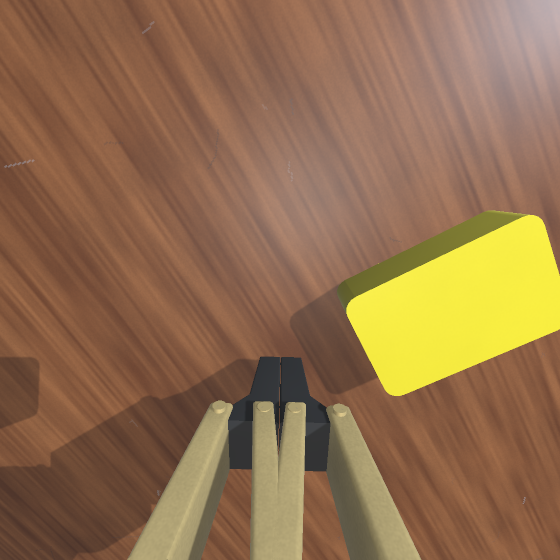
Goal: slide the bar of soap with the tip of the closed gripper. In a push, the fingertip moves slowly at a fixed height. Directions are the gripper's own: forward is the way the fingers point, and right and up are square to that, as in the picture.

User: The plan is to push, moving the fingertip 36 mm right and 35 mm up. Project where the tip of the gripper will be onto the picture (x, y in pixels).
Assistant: (367, 306)

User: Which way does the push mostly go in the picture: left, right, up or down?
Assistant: right

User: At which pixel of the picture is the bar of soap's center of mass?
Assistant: (443, 303)

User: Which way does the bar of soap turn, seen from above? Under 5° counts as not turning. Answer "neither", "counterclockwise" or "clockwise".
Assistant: clockwise

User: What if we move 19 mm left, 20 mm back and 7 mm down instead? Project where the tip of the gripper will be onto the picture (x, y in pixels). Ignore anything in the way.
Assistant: (232, 417)

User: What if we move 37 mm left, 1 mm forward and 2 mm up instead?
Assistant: (200, 368)

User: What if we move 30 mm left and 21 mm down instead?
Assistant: (215, 413)
